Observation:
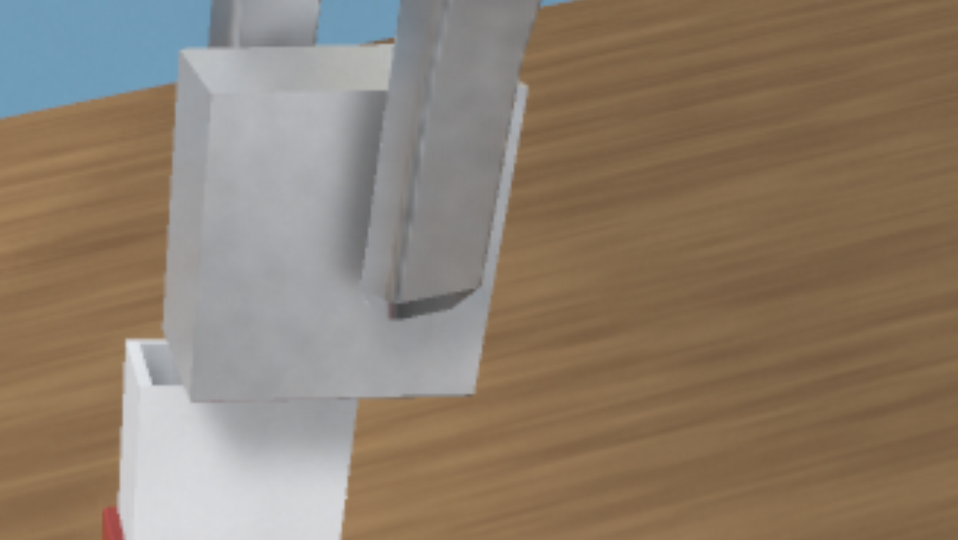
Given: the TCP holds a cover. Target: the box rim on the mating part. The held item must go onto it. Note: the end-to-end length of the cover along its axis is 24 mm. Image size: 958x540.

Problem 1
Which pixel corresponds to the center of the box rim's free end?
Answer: (238, 361)
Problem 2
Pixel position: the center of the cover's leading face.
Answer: (309, 363)
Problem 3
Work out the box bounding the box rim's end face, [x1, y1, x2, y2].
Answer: [125, 337, 360, 388]
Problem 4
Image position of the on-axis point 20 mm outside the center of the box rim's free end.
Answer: (257, 134)
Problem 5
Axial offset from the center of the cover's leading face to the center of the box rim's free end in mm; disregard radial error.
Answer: 3 mm
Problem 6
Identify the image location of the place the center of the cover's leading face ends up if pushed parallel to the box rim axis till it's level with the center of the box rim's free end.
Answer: (306, 392)
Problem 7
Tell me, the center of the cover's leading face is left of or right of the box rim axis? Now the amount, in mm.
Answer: right, 6 mm
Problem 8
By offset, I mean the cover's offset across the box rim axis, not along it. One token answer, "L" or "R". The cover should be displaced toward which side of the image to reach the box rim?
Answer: L
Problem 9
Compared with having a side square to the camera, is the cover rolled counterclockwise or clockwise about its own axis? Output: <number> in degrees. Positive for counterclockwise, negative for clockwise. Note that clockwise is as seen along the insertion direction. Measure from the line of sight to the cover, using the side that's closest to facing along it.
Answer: 16
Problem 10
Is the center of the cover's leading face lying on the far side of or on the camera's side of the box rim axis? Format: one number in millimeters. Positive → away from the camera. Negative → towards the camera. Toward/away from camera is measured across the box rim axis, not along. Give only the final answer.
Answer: -5
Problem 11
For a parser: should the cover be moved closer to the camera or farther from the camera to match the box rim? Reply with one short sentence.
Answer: It should be moved farther from the camera.
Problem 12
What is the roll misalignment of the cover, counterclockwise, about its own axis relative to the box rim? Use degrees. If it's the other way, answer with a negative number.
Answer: 1
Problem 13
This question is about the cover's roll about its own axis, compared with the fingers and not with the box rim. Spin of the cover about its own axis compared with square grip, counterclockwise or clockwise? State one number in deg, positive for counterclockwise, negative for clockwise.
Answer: -22
